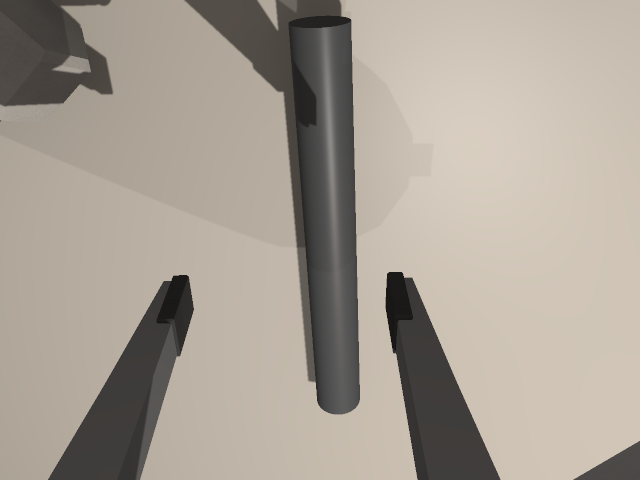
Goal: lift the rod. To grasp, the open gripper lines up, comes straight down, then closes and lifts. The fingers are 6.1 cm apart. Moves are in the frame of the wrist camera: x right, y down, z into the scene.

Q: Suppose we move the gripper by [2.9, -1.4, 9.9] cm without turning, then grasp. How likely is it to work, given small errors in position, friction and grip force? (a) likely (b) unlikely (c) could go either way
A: a

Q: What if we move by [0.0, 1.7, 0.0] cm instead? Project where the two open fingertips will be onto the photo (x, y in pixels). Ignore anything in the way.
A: [191, 347] and [385, 345]

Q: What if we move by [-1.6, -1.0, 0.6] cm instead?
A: [145, 260] and [333, 258]

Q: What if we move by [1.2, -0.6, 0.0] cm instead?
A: [231, 273] and [425, 270]

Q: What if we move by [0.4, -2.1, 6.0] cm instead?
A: [232, 230] and [378, 227]

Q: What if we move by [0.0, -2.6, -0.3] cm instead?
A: [189, 208] and [387, 205]

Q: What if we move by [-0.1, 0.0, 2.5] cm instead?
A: [204, 286] and [375, 283]

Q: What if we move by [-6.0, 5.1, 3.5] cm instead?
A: [51, 421] and [214, 418]

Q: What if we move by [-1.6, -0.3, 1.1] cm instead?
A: [152, 281] and [335, 279]
